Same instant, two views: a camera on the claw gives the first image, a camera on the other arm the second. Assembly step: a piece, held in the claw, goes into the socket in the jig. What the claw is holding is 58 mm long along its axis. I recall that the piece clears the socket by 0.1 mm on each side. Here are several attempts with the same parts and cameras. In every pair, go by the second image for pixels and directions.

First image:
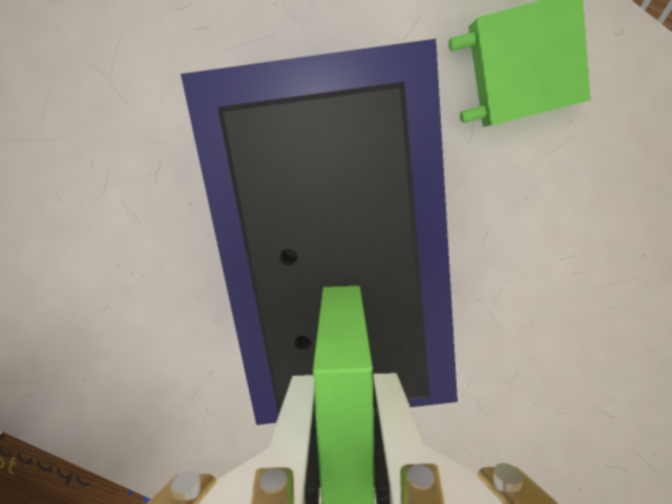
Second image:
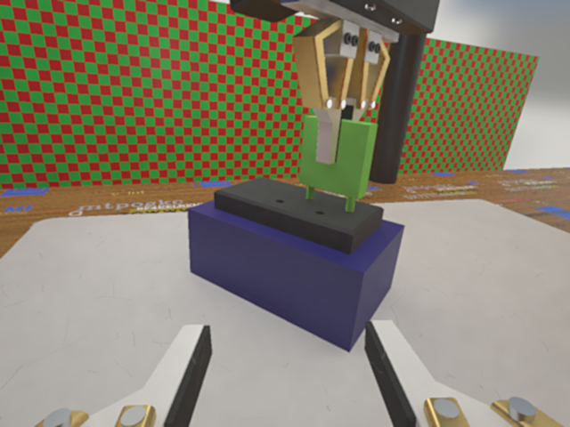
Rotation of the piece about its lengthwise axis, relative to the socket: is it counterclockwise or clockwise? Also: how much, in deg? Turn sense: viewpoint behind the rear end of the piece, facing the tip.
5° clockwise

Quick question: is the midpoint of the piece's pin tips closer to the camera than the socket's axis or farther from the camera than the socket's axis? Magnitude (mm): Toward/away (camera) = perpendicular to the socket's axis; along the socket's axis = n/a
6.7 mm farther

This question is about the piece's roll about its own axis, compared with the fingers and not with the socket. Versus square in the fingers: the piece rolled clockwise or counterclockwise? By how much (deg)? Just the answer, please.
1° counterclockwise
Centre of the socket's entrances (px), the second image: [299, 206]
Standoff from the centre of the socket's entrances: 1.1 mm

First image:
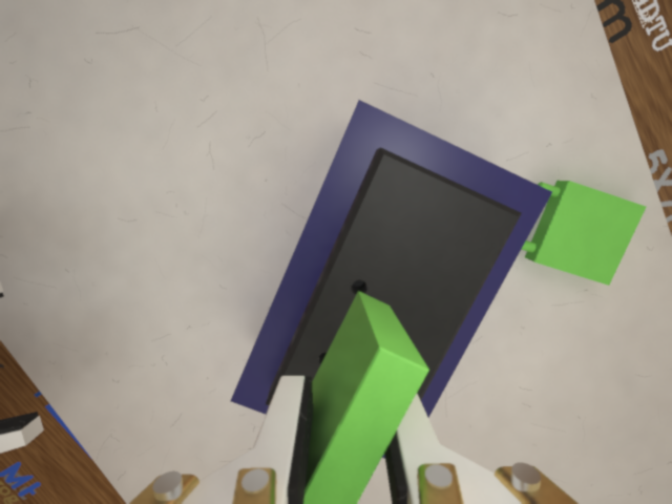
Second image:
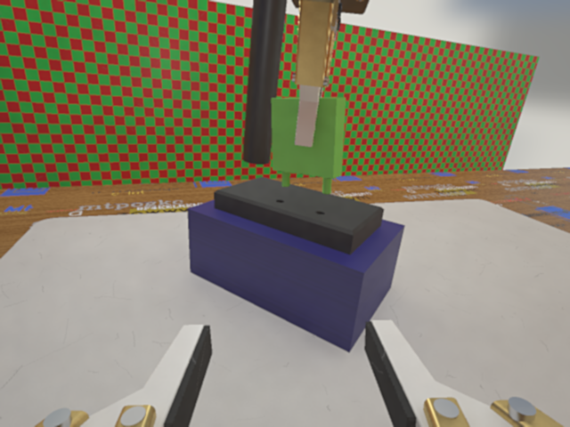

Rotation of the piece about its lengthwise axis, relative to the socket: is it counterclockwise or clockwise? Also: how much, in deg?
3° clockwise

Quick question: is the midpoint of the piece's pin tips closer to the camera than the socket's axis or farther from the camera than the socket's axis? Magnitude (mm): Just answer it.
1.1 mm closer

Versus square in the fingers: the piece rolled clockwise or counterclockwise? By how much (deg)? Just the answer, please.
28° clockwise
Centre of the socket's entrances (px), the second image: [299, 206]
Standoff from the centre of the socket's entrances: 12.8 mm

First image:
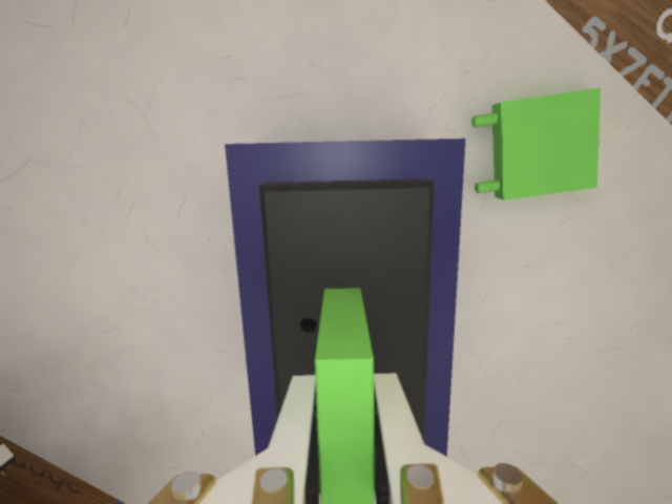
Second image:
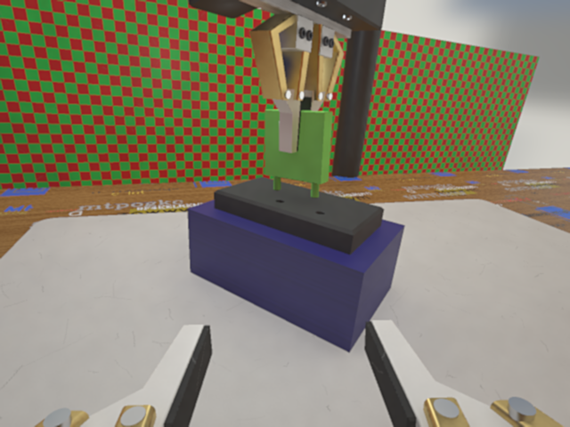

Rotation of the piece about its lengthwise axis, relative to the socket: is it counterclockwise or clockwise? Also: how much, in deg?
0°

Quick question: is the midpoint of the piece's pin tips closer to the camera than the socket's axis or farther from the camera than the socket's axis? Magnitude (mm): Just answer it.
16.8 mm farther

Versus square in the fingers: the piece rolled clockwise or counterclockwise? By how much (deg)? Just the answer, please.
0°
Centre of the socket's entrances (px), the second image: [299, 206]
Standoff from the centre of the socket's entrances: 3.9 mm

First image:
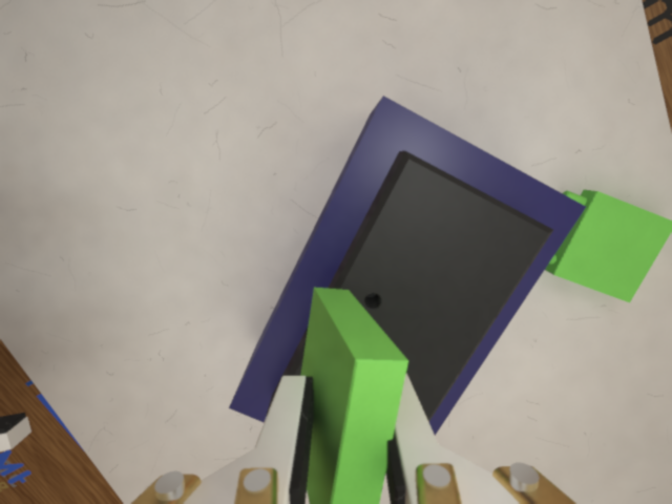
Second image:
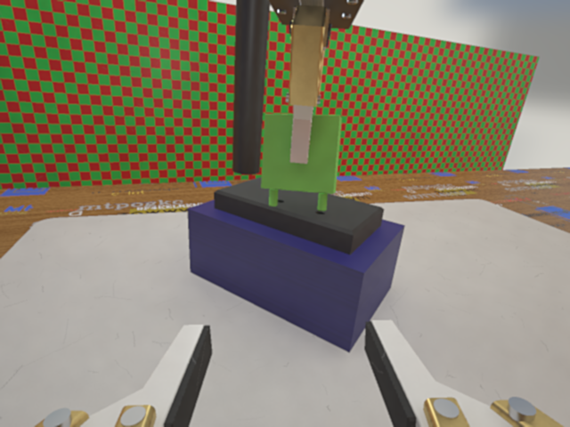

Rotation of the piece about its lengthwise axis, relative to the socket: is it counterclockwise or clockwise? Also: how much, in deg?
17° counterclockwise

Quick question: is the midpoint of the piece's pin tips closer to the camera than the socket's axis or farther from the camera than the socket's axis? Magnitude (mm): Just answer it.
13.4 mm closer

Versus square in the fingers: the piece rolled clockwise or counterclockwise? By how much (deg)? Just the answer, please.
11° clockwise
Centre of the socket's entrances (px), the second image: [299, 206]
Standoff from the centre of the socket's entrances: 3.7 mm

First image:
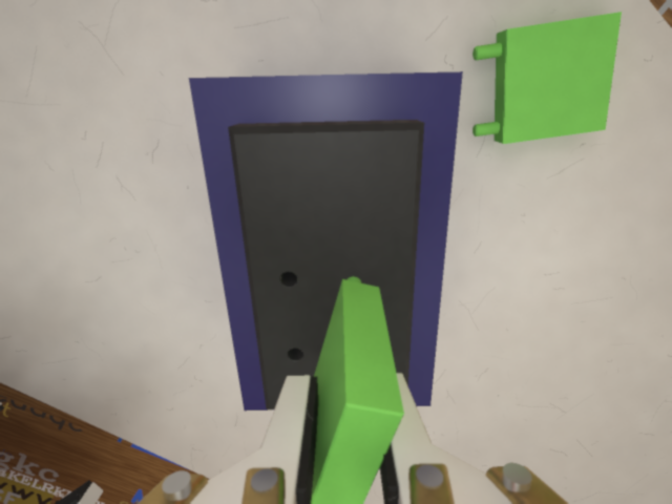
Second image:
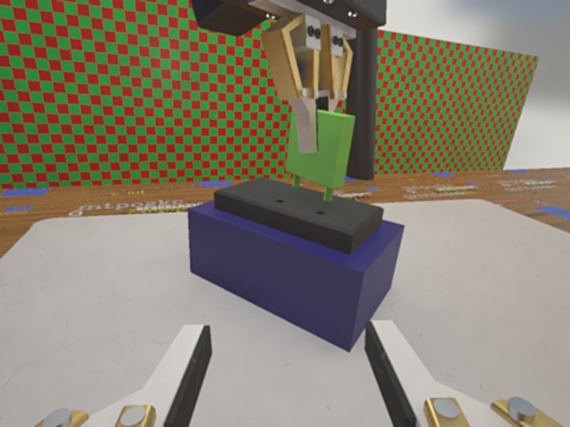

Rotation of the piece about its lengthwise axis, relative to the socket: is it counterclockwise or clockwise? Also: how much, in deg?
16° clockwise

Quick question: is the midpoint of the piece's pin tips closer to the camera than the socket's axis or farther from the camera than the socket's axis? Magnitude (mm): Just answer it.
16.3 mm farther

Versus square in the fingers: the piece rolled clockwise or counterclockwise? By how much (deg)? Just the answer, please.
16° clockwise
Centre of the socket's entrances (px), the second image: [299, 206]
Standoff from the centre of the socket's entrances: 4.8 mm

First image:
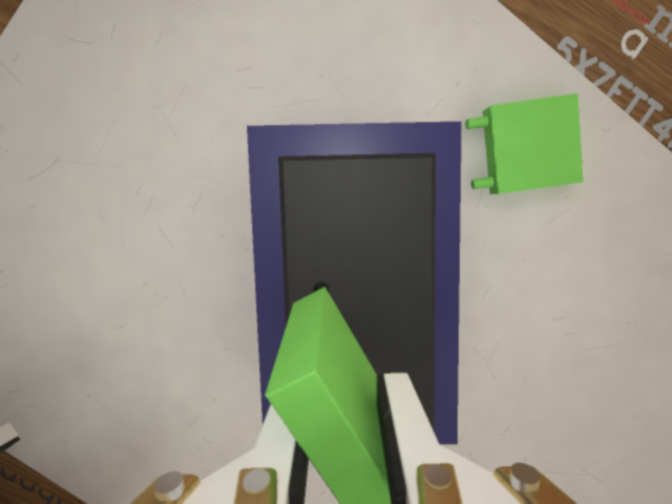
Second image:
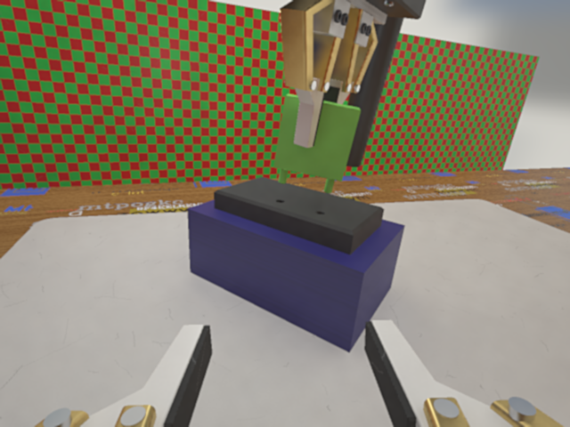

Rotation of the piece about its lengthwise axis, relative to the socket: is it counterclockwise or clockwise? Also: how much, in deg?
27° counterclockwise

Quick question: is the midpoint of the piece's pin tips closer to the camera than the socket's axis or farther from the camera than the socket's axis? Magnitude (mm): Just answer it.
8.0 mm farther

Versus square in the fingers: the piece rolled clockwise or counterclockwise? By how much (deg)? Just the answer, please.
27° counterclockwise
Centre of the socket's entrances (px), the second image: [299, 206]
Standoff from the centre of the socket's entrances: 11.6 mm
